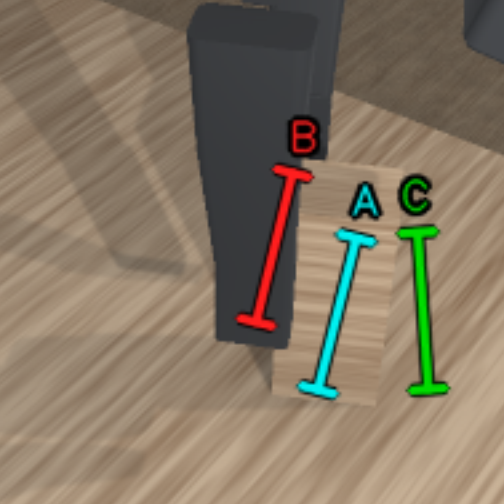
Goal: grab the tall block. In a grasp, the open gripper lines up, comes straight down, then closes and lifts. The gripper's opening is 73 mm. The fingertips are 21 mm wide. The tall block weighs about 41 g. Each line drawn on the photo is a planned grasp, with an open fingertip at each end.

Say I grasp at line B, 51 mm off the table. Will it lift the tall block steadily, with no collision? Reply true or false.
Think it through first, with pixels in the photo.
Open fingertips: (256, 322) and (292, 173)
Way in: clear.
The fingers overlap it by 25 mm from their tips.
Width at the pads: 26 mm
Once gripped, the pads press on it head-on.
Weight: about 41 g
Center of mass: (334, 286), 15 mm horizontally from the middle of where it's gripped
The pads can hold that.
Answer: true
